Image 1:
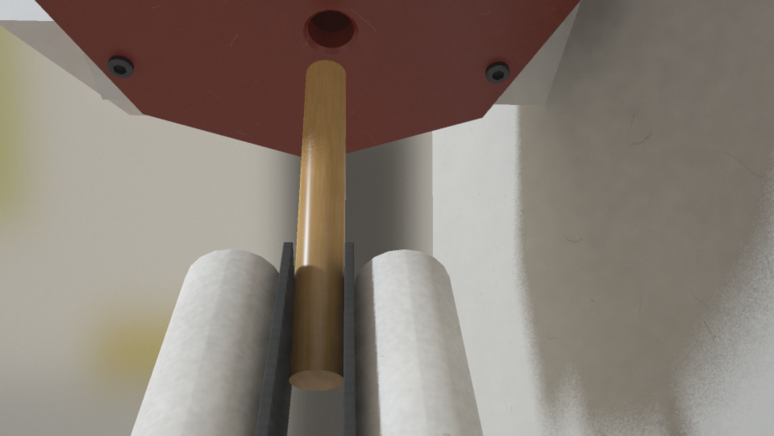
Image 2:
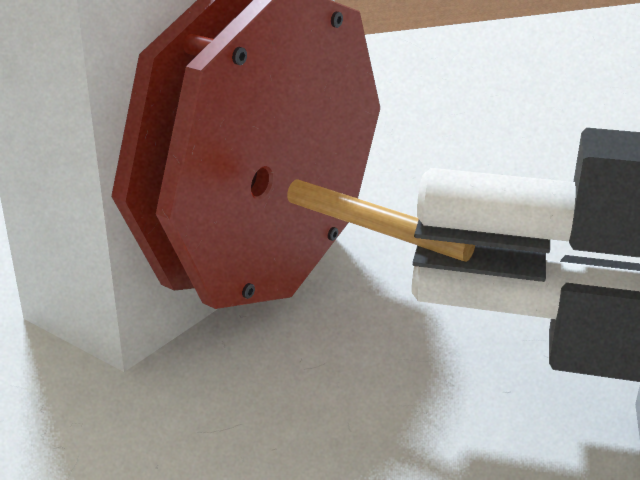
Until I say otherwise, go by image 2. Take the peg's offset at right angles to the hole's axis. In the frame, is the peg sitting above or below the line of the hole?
Above
